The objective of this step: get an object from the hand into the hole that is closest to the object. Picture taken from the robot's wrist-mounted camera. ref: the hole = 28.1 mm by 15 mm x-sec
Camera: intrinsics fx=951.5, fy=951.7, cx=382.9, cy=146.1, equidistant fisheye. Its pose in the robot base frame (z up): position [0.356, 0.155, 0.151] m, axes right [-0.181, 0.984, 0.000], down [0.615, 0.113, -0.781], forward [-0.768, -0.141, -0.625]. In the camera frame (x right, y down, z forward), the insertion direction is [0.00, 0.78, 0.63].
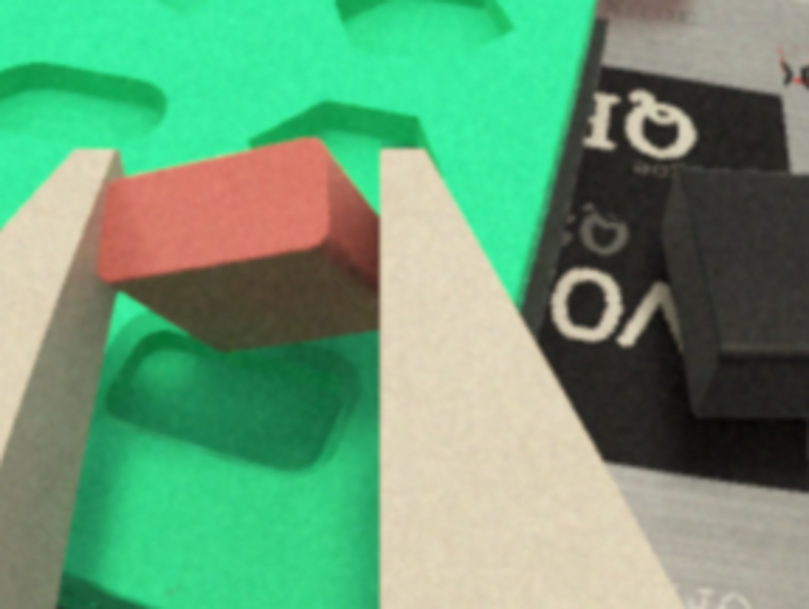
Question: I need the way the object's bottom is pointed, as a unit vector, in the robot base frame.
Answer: [-0.42, 0.23, -0.88]
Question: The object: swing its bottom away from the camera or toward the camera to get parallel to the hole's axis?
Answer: toward
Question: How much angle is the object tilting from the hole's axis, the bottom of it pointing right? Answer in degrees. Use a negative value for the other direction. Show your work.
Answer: Bottom at (304, 295)
20 mm back along its center line: (228, 231)
If it were straight, that would be at (293, 163)
The difference has a component of 73.1 px left
At about 9.96 px/mm, that's 73.1 / 9.96 = 7.3 mm
Its top leans asin(7.3 / 20) = 21° that way, so its bottom points right
Answer: 21
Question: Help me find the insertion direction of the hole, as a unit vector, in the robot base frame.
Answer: [0.00, 0.00, -1.00]
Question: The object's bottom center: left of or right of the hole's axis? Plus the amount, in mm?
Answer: 11.2 mm right
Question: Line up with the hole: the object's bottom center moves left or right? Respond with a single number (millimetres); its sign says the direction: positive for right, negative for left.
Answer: -11.2
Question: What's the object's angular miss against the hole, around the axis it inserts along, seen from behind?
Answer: 17 degrees counterclockwise
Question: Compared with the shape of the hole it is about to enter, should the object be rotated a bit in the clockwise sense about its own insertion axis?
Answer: Yes
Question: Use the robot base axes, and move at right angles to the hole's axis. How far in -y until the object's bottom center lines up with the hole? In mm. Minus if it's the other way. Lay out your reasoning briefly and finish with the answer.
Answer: Move right ≈ -11.2 mm, along [-0.37, 0.93, 0.00]
Move away from the camera ≈ -5.0 mm, along [-0.93, -0.37, 0.00]
y: -11.2 × 0.93 + -5.0 × -0.37 = -8.6 mm
Answer: 8.6
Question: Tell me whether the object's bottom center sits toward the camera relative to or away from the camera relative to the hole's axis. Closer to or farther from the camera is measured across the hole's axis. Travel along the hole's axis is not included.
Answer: away
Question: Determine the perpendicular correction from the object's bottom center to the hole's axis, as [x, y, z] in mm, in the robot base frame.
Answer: [8.8, -8.6, 0.0]
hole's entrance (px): (221, 387)
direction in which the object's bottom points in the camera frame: [0.30, 0.45, 0.84]
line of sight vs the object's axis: 29°
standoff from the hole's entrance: 8.6 mm
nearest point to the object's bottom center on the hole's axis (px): (211, 340)
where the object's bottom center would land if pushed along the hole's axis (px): (308, 342)
